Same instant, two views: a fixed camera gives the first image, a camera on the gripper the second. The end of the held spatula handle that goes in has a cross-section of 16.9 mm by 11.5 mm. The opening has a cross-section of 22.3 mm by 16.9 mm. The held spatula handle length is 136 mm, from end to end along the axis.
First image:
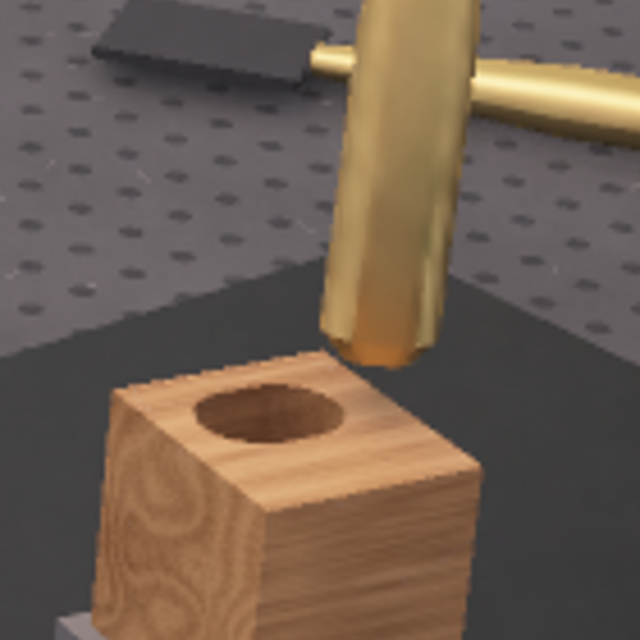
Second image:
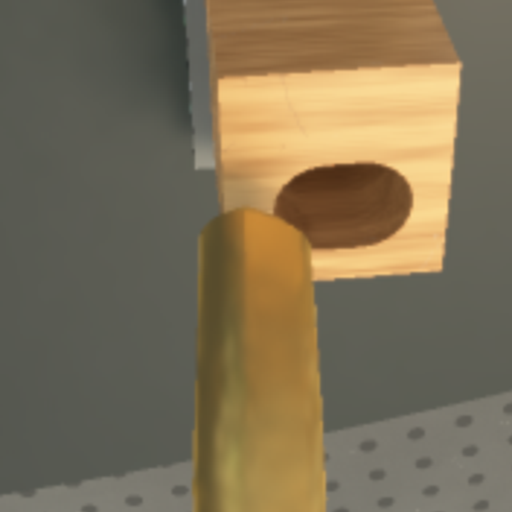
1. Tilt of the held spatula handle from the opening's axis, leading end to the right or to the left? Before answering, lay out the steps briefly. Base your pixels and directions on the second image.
Leading end at (254, 227)
30 mm back along its center line: (258, 384)
If it were straight, that would be at (274, 373)
The difference has a component of 18.2 px to the left
At about 7.65 px/mm, that's 18.2 / 7.65 = 2.4 mm
Its rear end leans asin(2.4 / 30) = 5° that way, so its leading end points to the right
Final answer: right
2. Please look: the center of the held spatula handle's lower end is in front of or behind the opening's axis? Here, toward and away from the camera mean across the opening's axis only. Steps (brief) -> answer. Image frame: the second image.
The second image: leading end at (254, 227), opening at (343, 207)
The first image: leading end at (375, 357), opening at (269, 413)
Let g be the gap along the axis, d the offset away from the second image's camera, and s the offset to the right in the second image
s ≈ -13.9 mm
In the second image it looks -0.1 mm out along the axis: 0.63 g + 0.77 d + 0.05 s = -0.1
In the first image it looks 9.5 mm out along the axis: 0.9 g + 0.31 d - 0.3 s = 9.5
Solving: g = 7.9 mm, d = -5.7 mm
Final answer: in front
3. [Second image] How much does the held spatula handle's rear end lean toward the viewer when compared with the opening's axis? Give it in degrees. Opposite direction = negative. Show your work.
Leading end at (254, 227)
30 mm back along its center line: (258, 384)
If it were straight, that would be at (274, 373)
The difference has a component of 8.7 px away from the viewer
At about 5.27 px/mm, that's 8.7 / 5.27 = 1.7 mm
Its rear end leans asin(1.7 / 30) = 3° that way, so its leading end points toward the viewer
Final answer: -3
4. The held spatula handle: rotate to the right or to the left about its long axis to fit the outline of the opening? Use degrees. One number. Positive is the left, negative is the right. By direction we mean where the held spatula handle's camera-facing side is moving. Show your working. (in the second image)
Across its leading end, its midline runs from (224, 216) to (285, 238)
Matched to the opening, that would run from (220, 228) to (288, 226)
So it's rolled about 28° to the right
Final answer: +28
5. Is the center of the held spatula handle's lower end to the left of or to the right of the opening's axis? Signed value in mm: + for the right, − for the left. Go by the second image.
-13.9
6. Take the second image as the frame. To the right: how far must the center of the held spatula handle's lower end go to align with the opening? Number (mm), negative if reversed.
+13.9
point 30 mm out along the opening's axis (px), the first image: (289, 218)
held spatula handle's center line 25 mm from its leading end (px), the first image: (397, 189)
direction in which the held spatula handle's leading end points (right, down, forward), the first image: [-0.09, 0.95, 0.29]
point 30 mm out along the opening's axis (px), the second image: (374, 342)
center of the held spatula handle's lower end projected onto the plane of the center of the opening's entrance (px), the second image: (250, 195)
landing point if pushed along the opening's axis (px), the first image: (370, 407)
